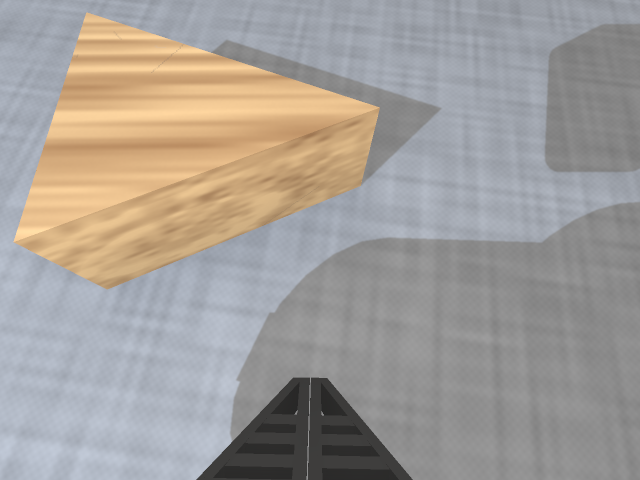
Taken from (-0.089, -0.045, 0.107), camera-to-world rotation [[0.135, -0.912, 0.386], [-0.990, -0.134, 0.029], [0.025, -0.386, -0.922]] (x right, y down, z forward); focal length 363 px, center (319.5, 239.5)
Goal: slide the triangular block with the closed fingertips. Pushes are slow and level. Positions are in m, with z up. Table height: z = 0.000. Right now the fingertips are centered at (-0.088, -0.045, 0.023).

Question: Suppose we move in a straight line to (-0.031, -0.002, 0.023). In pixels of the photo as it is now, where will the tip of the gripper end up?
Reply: (187, 147)

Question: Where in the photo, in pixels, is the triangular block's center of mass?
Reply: (189, 155)

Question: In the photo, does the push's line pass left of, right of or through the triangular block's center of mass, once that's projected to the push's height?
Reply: Through it

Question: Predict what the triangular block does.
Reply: It slides along with almost no turn.
